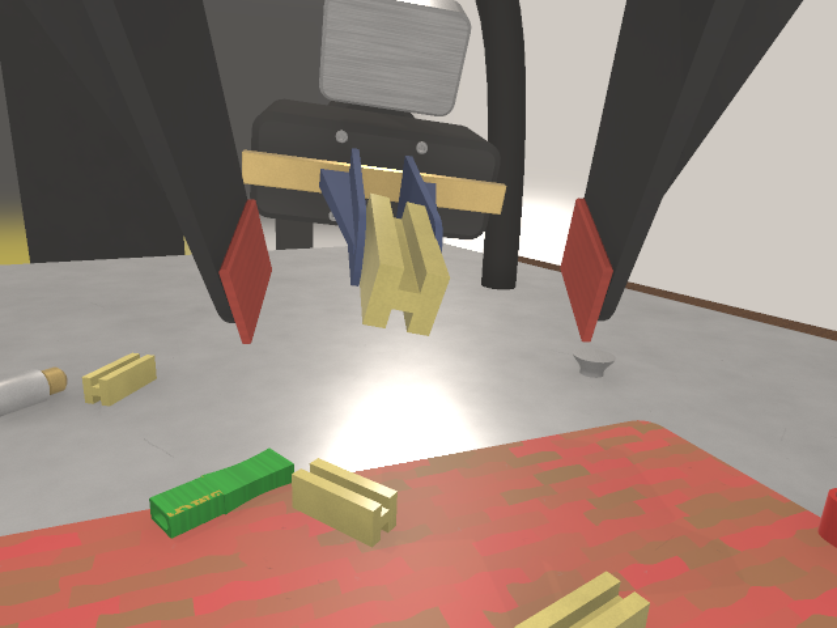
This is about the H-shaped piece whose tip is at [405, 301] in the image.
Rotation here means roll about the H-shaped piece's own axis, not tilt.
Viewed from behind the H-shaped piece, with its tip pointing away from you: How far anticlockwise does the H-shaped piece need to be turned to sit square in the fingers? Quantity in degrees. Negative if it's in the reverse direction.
-7
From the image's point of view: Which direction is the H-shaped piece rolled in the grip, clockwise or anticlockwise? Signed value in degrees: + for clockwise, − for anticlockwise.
7
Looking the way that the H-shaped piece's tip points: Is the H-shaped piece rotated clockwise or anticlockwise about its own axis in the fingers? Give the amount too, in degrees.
7° anticlockwise
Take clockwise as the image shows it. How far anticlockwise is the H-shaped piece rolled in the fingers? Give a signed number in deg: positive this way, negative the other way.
-7
